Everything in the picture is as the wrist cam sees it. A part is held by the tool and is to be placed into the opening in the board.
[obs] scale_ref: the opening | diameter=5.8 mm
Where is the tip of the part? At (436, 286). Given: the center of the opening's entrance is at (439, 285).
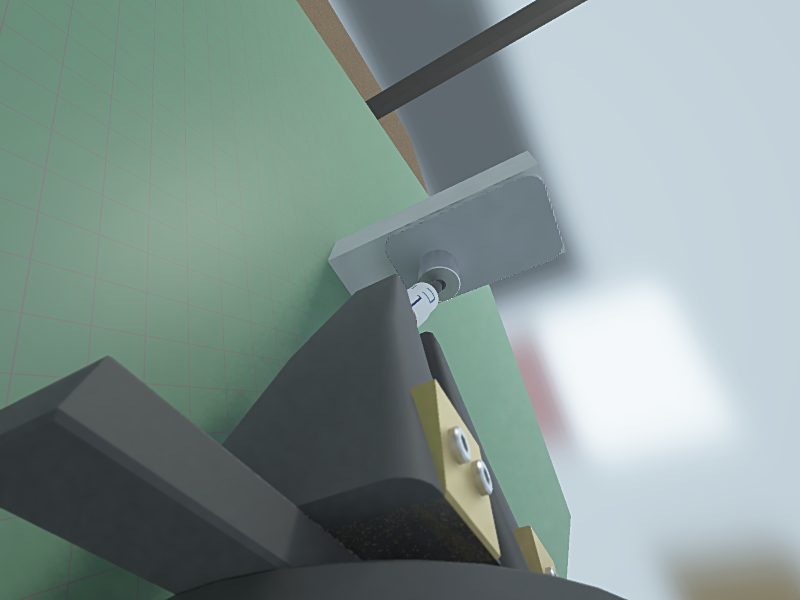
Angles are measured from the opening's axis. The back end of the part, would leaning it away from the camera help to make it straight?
Yes
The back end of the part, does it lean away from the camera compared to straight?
No
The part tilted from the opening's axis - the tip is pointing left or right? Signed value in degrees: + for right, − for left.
20.4
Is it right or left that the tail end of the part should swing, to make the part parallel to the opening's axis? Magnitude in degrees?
Right, 20.4 degrees
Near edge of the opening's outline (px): (439, 279)
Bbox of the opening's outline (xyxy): [432, 279, 445, 290]
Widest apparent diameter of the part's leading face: 13 px
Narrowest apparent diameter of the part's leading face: 11 px
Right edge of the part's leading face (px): (442, 286)
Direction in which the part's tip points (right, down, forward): [0.42, -0.33, 0.85]
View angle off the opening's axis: 32.6 degrees
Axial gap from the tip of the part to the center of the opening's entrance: 3 mm
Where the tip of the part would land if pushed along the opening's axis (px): (436, 283)
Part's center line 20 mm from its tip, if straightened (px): (437, 314)
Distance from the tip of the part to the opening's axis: 2 mm
